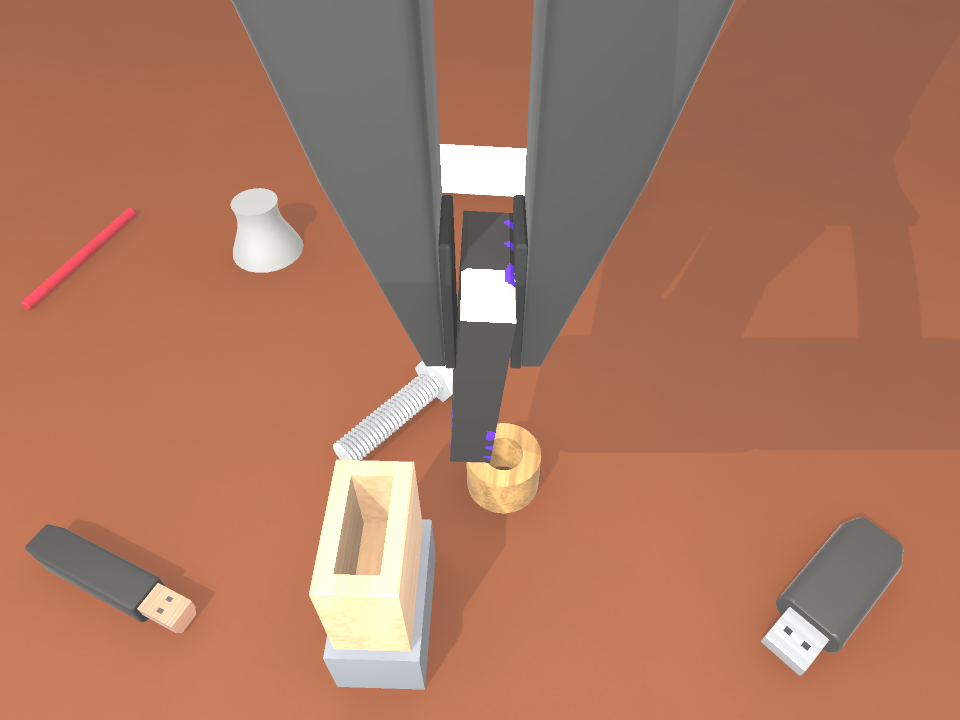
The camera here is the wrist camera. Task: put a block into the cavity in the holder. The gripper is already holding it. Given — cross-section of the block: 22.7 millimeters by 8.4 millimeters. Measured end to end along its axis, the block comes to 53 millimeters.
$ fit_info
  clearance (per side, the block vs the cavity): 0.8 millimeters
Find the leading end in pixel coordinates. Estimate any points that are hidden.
(470,416)
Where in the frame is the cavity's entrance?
(364,522)
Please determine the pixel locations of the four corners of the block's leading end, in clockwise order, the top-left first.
(456,374), (486,375), (485,460), (454,459)
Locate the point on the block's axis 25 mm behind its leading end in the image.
(477,354)
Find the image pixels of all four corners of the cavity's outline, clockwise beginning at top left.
(351,474), (393,476), (380,575), (333,574)
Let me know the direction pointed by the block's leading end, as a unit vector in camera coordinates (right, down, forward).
[-0.07, 0.55, 0.83]
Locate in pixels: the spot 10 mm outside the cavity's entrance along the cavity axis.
(358,499)
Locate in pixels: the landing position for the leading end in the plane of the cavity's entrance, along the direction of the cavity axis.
(471,458)
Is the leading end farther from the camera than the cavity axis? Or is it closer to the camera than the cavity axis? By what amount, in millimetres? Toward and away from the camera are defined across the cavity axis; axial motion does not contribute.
12.6 mm farther
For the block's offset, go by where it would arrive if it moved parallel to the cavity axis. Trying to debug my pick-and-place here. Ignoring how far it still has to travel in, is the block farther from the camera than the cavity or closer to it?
Farther
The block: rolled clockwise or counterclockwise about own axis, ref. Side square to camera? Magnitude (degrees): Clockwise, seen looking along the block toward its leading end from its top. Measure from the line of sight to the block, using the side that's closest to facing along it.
5 degrees counterclockwise
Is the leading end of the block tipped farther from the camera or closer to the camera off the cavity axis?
farther
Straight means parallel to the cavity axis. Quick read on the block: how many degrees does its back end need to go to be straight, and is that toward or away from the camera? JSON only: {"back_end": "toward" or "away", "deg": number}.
{"back_end": "away", "deg": 9}
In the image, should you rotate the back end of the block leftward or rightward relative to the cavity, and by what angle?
Leftward, 2°
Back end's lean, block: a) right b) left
a
